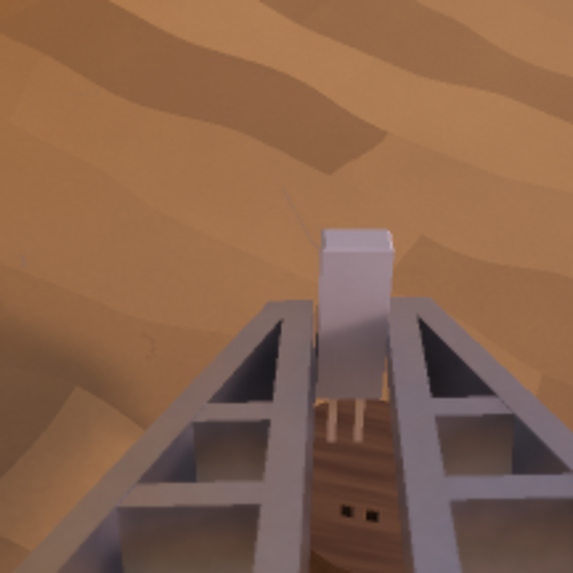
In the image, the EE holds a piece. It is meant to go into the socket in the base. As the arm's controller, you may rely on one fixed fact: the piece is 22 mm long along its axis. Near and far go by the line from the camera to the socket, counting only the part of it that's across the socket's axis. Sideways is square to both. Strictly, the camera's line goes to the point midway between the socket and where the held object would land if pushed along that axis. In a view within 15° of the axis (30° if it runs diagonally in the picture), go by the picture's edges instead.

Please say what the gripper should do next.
Tilt the piece's upper end 15° right and 11° towards the camera, pivoting on its tip. Roll it 4° clockwise, as seen from its upper end. Shift the piece 4.3 mm right and 2.1 mm towards the camera. Then slide it straight in.

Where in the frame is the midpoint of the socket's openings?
[359, 513]

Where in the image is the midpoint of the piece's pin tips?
[344, 438]

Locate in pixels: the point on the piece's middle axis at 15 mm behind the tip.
[352, 308]

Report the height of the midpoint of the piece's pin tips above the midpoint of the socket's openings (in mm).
6.9

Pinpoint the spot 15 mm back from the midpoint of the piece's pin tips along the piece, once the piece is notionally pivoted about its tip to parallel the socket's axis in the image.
[385, 342]
